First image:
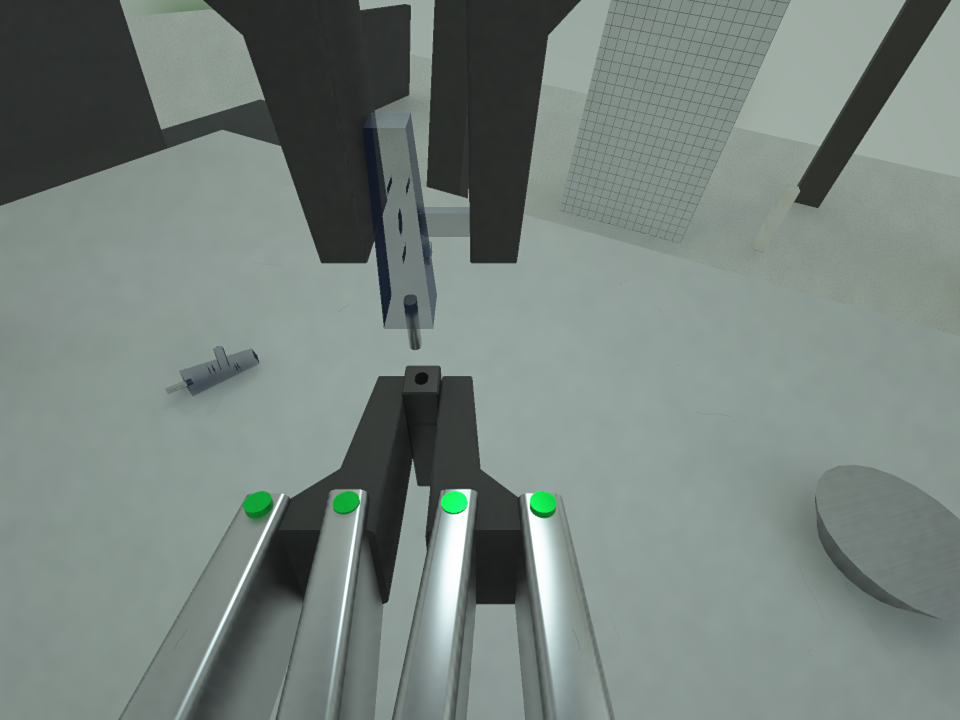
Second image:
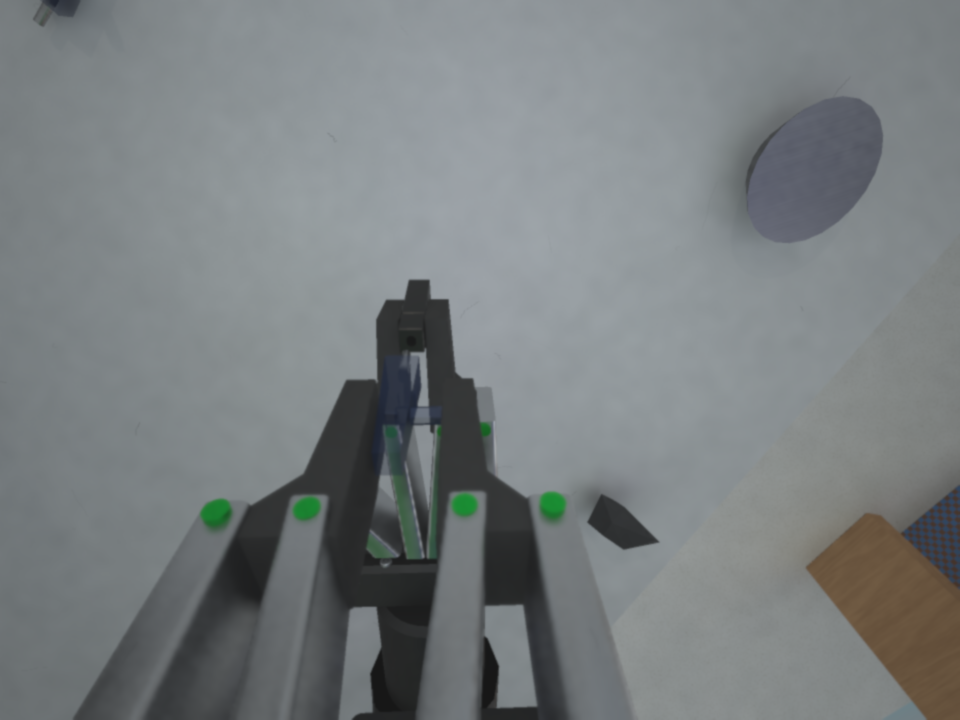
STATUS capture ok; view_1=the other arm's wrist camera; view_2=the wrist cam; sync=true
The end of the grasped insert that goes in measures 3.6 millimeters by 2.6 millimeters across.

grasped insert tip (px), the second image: (406,354)
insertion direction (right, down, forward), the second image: [-0.03, -0.55, 0.83]
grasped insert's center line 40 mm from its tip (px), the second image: (390,446)
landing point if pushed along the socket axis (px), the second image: (409,338)
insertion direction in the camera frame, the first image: [0.00, 0.73, 0.69]
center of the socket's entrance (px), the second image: (411,341)
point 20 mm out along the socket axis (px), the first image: (413,308)
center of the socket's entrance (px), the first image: (421,378)

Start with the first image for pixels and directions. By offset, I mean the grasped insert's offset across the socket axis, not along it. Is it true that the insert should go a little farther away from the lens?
No

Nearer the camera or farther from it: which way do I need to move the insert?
Nearer the camera.
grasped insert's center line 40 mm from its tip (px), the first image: (392,157)
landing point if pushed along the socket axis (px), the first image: (419,375)
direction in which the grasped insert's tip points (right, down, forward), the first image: [0.00, 0.73, 0.69]

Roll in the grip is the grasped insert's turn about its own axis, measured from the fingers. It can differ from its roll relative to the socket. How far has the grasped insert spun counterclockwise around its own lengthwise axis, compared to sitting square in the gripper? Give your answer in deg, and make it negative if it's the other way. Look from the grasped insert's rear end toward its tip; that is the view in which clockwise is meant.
0
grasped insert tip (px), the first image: (415,345)

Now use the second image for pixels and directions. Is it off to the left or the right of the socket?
left

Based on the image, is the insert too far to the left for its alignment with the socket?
Yes
